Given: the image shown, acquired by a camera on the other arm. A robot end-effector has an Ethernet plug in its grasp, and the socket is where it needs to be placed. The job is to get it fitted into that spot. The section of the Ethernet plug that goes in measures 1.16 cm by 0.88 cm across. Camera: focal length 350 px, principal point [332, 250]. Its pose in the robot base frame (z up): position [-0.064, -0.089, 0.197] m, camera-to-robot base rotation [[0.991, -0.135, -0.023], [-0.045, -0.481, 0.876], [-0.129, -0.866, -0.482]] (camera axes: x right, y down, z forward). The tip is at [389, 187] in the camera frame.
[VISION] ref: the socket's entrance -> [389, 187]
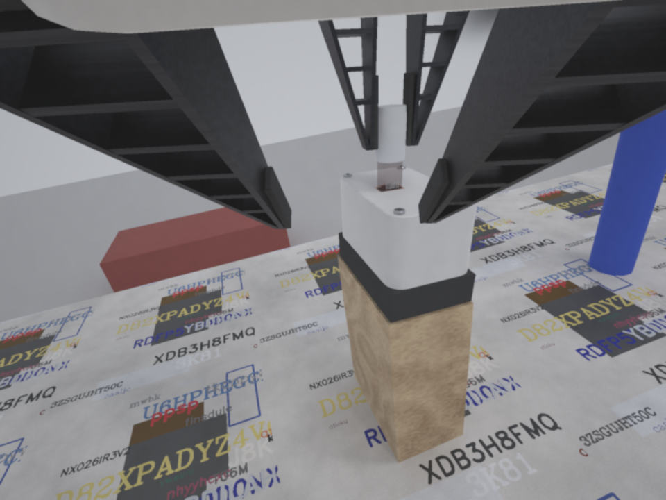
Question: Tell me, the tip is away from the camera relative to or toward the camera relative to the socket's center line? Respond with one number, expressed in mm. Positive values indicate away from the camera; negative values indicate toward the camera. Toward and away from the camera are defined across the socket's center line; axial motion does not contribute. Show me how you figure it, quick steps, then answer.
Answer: Tip at [389, 187], socket at [389, 187]
Gap along the axis ≈ 0.2 mm
Pushed straight in, it lands at [389, 187]
Its miss has a component of 0.0 px away from the camera
Scale that way ≈ 0.57 px/mm
Offset = 0.0 / 0.57 = 0.0 mm
So: 0.0
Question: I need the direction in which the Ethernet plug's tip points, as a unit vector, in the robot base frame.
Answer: [-0.08, -0.02, -1.00]
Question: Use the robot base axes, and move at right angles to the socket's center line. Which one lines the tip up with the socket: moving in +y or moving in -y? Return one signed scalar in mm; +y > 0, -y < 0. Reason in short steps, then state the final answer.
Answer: Move right ≈ 0.0 mm, along [0.98, -0.19, -0.07]
Move away from the camera ≈ 0.0 mm, along [0.19, 0.98, -0.04]
y: 0.0 × -0.19 + 0.0 × 0.98 = 0.0 mm
So: 0.0
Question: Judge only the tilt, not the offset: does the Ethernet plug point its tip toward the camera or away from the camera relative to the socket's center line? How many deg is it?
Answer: 0°
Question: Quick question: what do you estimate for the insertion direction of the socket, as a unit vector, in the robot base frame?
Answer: [-0.08, -0.02, -1.00]
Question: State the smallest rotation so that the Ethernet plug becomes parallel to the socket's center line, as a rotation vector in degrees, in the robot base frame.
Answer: [0, 0, 0]
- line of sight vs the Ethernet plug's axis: 72°
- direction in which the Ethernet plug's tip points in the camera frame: [0.05, 0.88, 0.46]
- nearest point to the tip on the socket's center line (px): [389, 187]
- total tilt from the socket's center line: 0°
